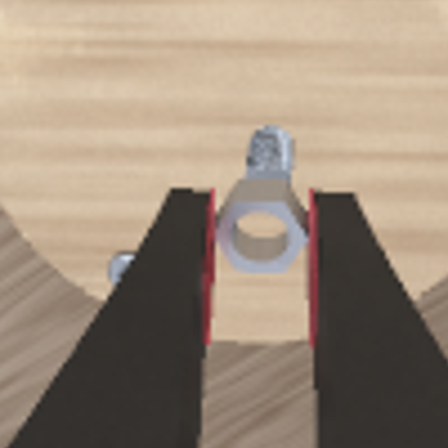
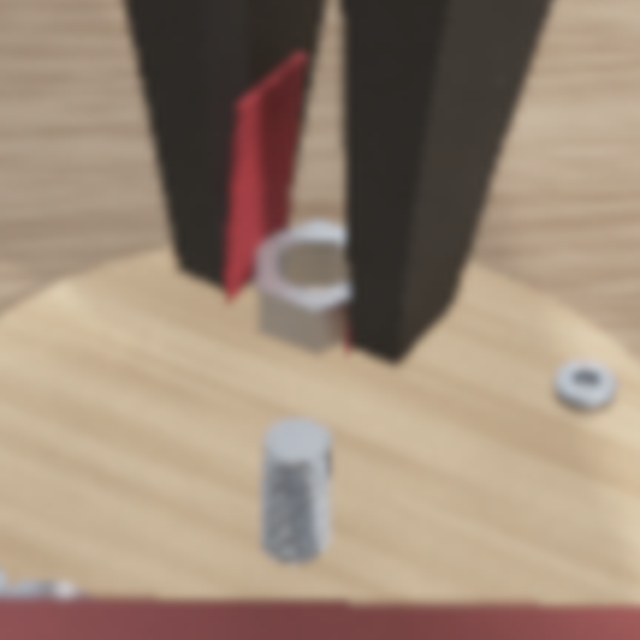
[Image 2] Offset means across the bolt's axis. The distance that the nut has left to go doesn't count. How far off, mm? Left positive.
-1.2 mm

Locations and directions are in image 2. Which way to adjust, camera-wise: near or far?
Near.

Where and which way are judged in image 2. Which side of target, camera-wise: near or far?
Far.
